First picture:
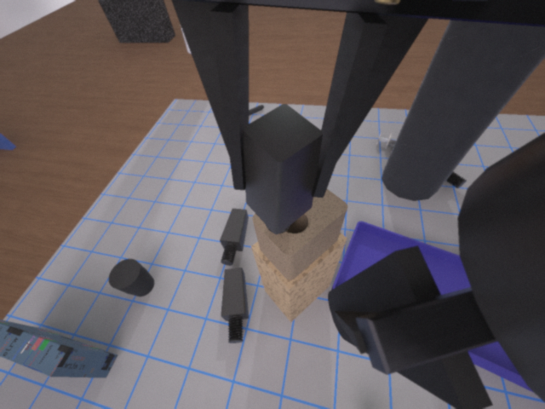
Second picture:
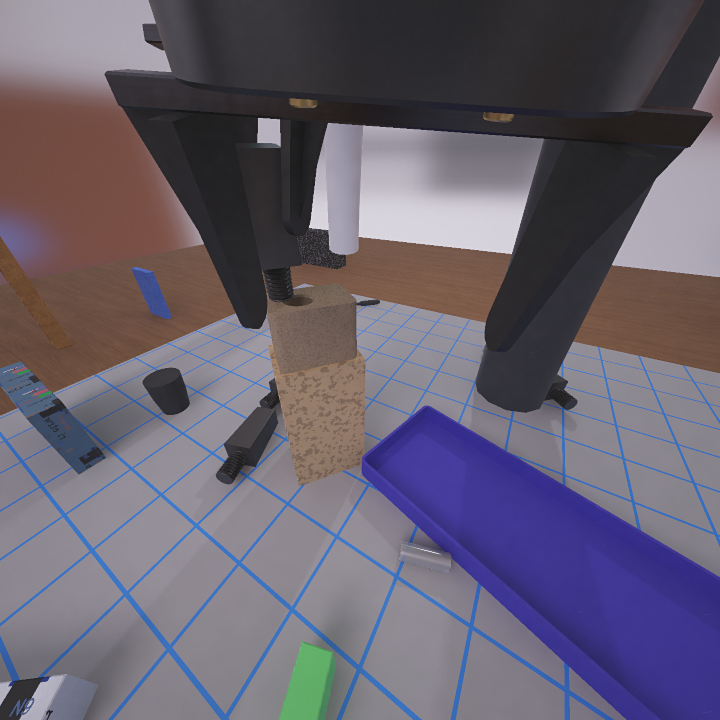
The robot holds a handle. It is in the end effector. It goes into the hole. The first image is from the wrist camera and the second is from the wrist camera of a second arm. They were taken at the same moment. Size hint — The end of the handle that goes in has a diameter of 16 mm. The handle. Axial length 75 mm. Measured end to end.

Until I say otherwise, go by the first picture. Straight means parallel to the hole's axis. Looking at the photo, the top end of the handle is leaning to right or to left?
right
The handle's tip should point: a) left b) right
b
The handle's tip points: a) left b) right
a
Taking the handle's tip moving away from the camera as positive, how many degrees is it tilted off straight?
7°
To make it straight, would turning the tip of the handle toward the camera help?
Yes
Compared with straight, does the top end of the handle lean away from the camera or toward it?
toward
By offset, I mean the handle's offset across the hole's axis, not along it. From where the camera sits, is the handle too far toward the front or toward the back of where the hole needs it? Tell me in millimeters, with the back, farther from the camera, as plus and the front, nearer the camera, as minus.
-2.4 mm
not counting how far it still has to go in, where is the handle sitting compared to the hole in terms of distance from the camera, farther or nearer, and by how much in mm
nearer, 2.4 mm
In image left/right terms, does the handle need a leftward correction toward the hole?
No
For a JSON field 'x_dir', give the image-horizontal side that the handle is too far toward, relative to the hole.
left
